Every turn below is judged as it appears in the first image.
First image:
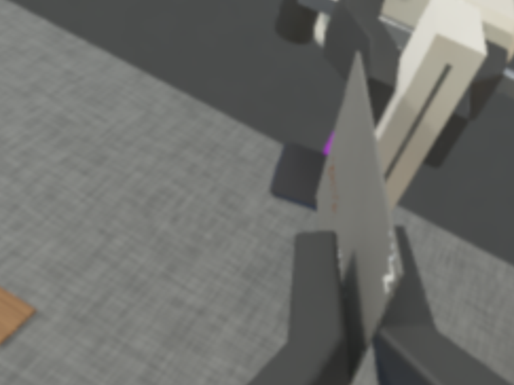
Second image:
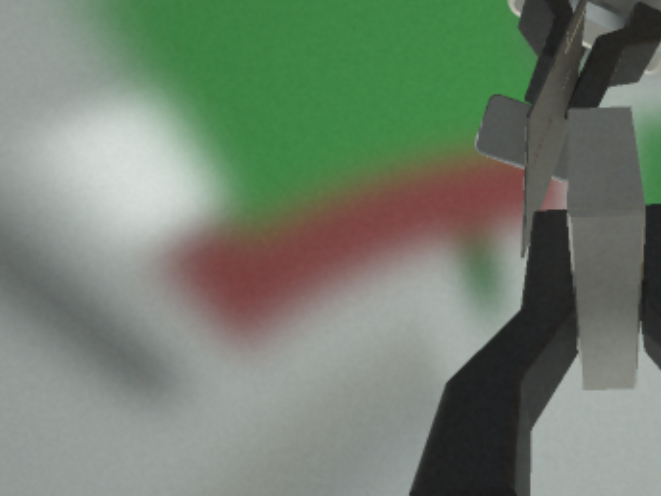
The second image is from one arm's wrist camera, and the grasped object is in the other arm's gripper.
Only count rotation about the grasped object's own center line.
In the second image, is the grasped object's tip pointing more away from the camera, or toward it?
Toward
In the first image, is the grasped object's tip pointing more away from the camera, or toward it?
Away
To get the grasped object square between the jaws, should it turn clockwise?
No
